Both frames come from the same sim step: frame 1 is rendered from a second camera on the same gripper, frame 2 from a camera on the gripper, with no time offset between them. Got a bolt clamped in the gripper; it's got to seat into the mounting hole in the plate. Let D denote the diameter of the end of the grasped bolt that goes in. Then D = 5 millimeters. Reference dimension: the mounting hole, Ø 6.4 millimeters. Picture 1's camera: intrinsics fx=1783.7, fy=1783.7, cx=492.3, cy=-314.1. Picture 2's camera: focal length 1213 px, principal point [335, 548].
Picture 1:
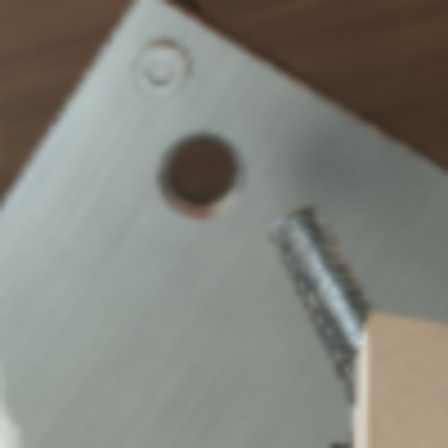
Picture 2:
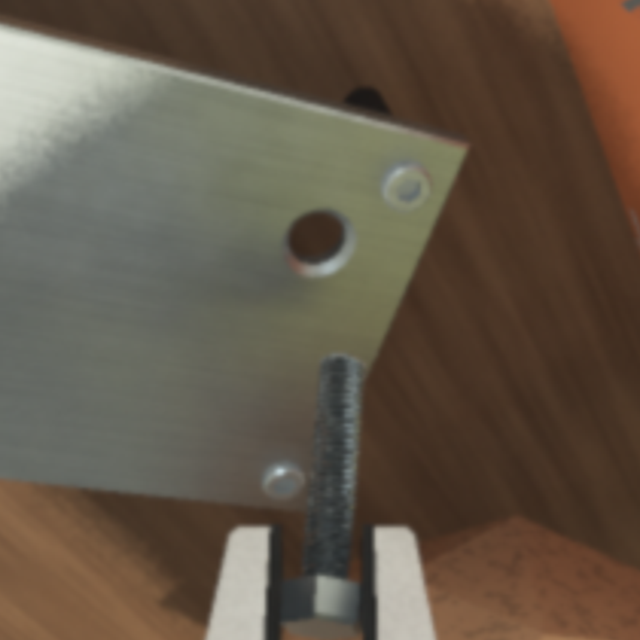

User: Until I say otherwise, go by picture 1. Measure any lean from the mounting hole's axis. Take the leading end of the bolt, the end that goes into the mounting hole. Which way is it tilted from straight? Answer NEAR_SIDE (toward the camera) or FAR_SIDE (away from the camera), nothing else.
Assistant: NEAR_SIDE

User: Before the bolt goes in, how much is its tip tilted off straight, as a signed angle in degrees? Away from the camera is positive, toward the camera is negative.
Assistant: -21°

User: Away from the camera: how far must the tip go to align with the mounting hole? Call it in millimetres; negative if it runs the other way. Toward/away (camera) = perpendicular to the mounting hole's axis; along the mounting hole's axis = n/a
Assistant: -0.5

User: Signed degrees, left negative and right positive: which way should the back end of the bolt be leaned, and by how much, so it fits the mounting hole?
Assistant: -23°
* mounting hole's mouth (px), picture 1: [202, 175]
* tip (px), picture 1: [297, 227]
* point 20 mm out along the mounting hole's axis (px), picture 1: [184, 256]
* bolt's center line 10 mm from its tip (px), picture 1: [337, 307]
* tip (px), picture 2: [342, 363]
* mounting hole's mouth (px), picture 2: [319, 243]
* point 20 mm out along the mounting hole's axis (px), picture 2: [365, 353]
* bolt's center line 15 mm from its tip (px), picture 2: [331, 494]
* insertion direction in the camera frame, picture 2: [-0.23, -0.69, 0.68]
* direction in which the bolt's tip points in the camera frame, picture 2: [0.08, -0.94, 0.33]
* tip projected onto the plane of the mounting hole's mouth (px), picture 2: [322, 314]
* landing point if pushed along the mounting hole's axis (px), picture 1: [299, 191]
